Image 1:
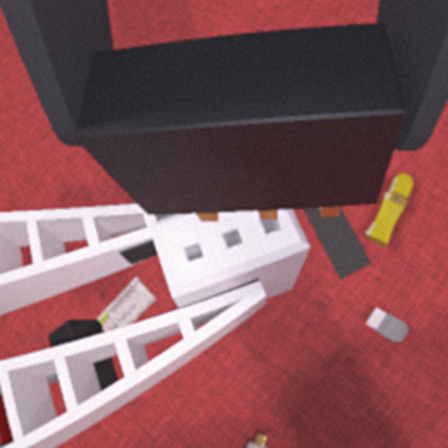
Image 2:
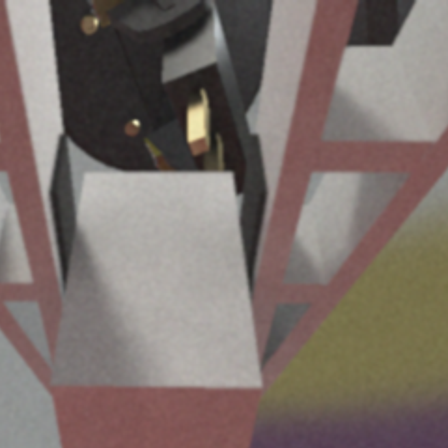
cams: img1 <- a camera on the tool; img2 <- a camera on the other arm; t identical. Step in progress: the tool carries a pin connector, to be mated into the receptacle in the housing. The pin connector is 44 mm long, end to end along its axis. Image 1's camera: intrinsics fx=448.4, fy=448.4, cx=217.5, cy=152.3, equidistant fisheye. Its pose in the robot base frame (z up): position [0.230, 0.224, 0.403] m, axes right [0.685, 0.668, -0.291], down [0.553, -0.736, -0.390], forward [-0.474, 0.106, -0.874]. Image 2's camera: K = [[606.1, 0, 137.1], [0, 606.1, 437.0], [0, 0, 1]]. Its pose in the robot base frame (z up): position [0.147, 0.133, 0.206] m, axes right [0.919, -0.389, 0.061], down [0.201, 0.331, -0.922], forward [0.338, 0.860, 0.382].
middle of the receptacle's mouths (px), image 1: (232, 237)
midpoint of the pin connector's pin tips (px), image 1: (269, 211)
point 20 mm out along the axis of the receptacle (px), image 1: (232, 208)
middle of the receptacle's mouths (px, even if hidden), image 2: (164, 276)
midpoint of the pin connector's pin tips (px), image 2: (214, 187)
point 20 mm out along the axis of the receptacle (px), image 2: (164, 219)
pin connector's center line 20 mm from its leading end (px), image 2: (212, 135)
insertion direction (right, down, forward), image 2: [-0.03, 0.78, -0.63]
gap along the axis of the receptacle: 40 mm
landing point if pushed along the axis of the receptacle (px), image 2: (225, 292)
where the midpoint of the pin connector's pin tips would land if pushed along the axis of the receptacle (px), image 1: (260, 269)
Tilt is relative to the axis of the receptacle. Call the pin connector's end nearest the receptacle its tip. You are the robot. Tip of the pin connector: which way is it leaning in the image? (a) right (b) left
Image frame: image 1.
a
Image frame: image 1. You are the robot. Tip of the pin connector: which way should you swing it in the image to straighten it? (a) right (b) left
b
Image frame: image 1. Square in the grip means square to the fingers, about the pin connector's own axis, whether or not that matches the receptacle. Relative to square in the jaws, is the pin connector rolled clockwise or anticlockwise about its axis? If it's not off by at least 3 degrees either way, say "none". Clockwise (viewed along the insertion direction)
none
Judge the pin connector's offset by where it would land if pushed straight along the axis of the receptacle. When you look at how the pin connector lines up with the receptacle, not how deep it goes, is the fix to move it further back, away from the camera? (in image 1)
Yes
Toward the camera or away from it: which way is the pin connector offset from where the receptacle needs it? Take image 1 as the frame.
Toward
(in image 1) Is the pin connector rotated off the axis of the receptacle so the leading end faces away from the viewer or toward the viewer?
away
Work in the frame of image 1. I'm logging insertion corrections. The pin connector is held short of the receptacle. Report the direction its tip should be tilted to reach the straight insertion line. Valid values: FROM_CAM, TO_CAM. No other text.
TO_CAM
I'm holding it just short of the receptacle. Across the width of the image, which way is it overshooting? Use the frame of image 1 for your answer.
To the right.
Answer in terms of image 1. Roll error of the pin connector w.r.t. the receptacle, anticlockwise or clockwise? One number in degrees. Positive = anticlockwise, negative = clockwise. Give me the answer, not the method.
-22.2
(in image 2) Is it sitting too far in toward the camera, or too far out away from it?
Too far out away from it
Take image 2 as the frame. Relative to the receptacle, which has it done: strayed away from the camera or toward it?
away
